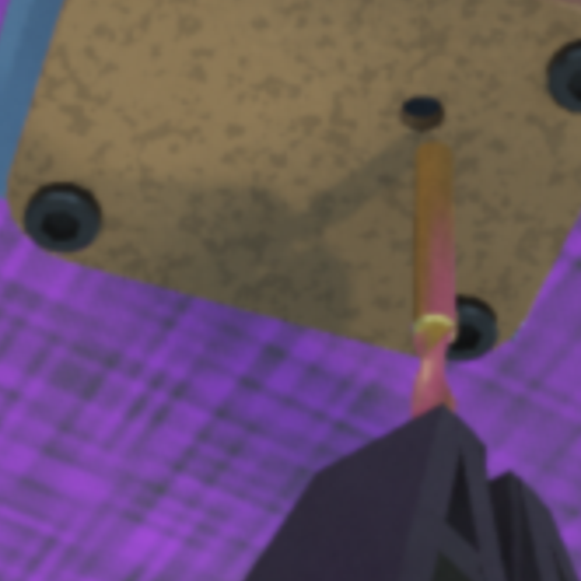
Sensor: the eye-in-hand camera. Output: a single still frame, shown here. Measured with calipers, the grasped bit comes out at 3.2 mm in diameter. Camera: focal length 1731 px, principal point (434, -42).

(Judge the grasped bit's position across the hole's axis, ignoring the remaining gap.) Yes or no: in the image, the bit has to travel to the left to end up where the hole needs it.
Yes
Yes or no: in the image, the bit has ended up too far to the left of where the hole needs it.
No
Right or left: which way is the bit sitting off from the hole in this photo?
right
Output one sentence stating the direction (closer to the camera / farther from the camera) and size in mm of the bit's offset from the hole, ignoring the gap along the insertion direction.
The bit is 1.7 mm farther from the camera.
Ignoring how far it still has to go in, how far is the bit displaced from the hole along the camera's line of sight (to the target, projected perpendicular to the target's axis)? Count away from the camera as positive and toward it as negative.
+1.7 mm
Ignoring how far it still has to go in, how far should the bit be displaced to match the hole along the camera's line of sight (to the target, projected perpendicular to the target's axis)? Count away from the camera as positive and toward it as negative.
-1.7 mm
